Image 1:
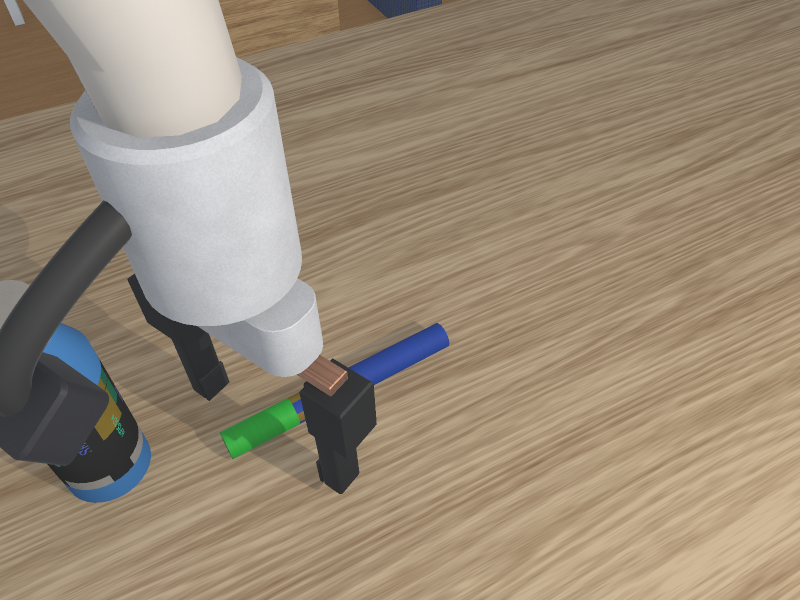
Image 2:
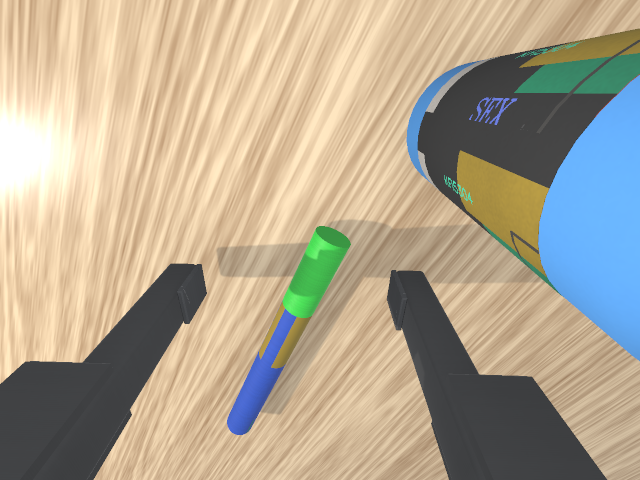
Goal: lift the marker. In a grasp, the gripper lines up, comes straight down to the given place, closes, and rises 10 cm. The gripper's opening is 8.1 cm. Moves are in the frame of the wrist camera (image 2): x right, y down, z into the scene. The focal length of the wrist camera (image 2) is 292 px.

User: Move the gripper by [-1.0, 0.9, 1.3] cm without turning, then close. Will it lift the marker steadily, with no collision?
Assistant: Yes

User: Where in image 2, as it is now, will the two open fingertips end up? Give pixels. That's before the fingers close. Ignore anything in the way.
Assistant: [195, 292] and [361, 297]

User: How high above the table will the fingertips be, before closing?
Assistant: 0.4 cm

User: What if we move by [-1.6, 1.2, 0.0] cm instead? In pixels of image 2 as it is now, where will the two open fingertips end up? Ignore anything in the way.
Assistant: [169, 305] and [353, 311]

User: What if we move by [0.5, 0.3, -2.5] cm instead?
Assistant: [191, 297] and [420, 304]
